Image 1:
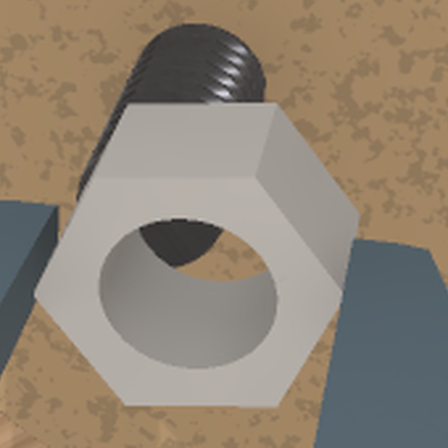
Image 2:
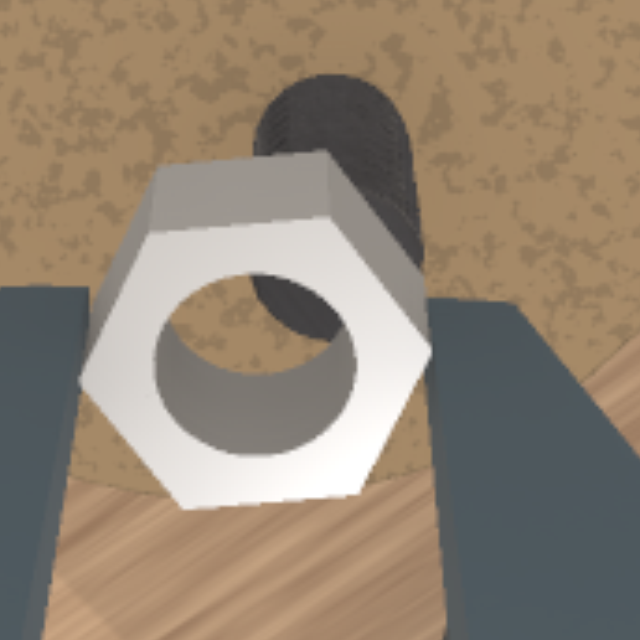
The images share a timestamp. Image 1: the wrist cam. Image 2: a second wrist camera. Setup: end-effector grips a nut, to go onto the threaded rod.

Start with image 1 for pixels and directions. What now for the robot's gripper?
Move the nut 4.8 mm left and 2.6 mm away from the camera. Then push it straight on.
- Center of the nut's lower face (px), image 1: (215, 212)
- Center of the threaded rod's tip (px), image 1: (149, 210)
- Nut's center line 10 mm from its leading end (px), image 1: (188, 293)
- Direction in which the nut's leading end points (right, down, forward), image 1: [0.06, -0.37, 0.93]
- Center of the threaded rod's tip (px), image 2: (336, 267)
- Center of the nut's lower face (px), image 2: (257, 289)
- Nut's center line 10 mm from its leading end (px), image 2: (255, 364)
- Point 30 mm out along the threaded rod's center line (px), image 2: (348, 523)
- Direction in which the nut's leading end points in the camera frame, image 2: [0.01, -0.26, 0.96]
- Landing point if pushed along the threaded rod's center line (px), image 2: (257, 281)
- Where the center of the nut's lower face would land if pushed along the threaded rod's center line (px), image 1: (217, 204)

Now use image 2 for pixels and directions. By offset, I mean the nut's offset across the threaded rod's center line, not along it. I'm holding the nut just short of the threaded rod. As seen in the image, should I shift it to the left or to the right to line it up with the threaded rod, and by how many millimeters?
To the right, 5.3 mm

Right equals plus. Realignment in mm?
5.3 mm
